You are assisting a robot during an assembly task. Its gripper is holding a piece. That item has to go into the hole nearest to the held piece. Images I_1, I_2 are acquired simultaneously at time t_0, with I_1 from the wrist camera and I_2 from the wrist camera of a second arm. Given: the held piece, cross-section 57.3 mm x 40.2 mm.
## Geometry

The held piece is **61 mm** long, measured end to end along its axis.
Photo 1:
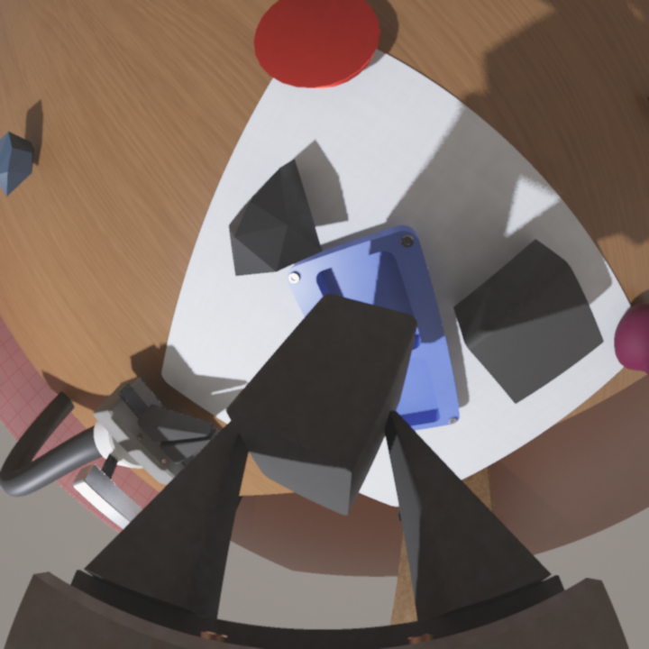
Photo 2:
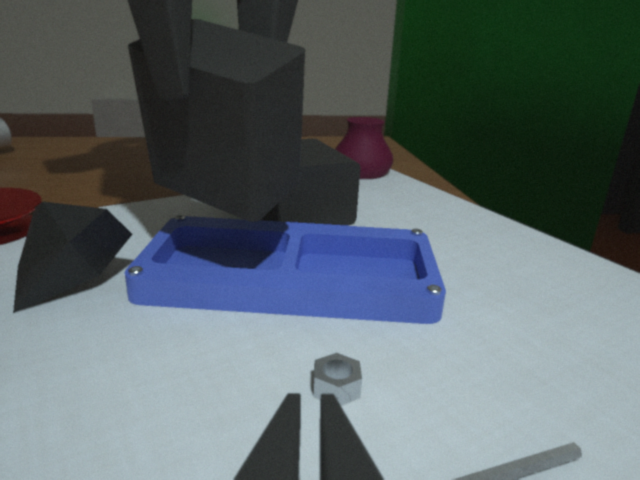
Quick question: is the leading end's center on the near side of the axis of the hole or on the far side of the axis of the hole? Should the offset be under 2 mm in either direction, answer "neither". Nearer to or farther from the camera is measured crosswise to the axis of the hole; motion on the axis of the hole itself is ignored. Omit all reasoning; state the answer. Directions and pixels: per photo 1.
Far side
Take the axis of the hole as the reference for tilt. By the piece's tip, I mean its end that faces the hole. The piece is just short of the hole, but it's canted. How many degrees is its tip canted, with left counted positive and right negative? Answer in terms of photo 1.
-14°
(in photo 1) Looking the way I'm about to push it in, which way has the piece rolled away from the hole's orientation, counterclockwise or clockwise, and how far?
Clockwise, 24°.
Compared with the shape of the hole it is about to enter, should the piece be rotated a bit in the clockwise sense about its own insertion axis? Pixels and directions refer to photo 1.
No
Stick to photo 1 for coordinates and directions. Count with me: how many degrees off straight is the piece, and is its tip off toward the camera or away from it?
10 degrees, toward the camera.
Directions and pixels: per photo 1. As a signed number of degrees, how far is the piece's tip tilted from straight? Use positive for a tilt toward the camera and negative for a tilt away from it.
+10°
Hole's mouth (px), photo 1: (370, 312)
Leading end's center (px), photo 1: (365, 355)
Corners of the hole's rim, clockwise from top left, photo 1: (312, 273), (391, 248), (423, 347), (352, 362)
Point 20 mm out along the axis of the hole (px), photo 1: (367, 332)
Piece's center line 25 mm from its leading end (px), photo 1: (341, 397)
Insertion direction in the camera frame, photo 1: [0.22, -0.52, 0.83]
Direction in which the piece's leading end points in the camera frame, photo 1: [0.46, -0.59, 0.66]
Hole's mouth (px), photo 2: (224, 246)
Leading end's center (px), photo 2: (227, 179)
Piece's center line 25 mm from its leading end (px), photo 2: (224, 131)
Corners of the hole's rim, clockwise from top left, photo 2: (177, 225), (291, 232), (280, 270), (147, 262)
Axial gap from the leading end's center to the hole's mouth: 34.4 mm
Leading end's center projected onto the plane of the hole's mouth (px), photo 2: (230, 246)
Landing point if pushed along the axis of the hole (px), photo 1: (371, 316)
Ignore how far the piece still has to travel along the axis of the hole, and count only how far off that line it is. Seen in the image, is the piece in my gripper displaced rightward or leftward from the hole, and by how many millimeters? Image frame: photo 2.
Rightward, 2.6 mm
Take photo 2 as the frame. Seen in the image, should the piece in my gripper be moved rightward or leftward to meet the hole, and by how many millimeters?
Leftward, 2.6 mm
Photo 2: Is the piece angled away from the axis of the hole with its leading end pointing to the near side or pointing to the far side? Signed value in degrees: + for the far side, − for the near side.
+17
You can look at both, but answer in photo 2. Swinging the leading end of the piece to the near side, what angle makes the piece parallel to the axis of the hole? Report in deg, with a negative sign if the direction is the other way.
+17
